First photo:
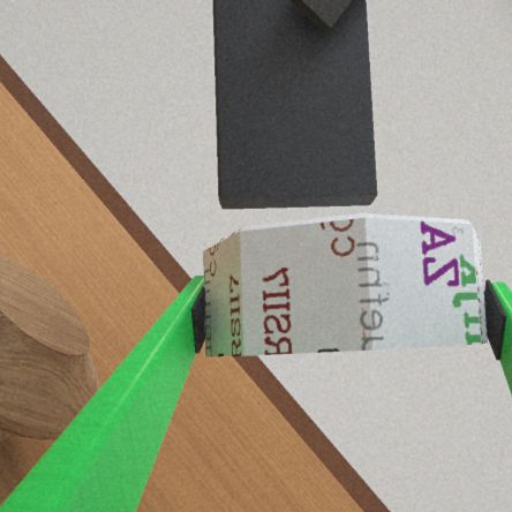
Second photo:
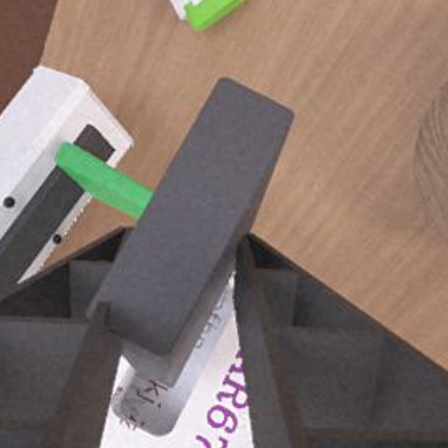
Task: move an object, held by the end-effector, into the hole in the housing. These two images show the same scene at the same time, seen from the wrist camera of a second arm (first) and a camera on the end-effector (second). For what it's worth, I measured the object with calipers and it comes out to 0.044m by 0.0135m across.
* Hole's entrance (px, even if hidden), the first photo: (336, 238)
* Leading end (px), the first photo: (298, 202)
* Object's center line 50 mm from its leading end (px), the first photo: (290, 35)
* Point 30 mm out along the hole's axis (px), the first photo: (331, 137)
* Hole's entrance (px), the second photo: (175, 350)
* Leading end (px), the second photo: (187, 311)
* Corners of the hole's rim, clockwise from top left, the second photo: (184, 263), (243, 293), (166, 442), (104, 410)
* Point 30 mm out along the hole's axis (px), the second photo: (175, 337)
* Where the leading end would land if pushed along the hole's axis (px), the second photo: (187, 317)
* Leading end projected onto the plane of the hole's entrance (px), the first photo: (299, 238)
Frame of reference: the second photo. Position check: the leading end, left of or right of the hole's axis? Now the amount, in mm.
Right, 3 mm
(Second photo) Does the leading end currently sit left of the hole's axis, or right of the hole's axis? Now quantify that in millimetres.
Right, 3 mm
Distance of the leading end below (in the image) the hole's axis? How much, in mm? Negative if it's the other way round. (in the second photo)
-10
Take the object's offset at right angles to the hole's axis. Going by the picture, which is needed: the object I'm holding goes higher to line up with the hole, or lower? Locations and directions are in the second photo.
lower
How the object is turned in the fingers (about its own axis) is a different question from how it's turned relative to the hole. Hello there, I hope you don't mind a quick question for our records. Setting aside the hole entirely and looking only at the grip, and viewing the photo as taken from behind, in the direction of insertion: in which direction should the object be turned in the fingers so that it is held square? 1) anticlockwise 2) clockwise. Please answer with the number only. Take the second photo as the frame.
1
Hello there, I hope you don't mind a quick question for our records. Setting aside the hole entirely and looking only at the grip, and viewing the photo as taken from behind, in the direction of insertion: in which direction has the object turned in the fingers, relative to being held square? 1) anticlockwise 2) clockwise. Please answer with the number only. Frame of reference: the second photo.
2
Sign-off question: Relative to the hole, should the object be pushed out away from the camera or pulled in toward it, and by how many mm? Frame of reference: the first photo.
Out away from the camera, 2 mm
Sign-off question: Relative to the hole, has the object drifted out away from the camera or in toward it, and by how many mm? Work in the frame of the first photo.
In toward the camera, 2 mm
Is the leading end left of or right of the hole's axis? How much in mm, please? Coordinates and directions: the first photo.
Left, 10 mm
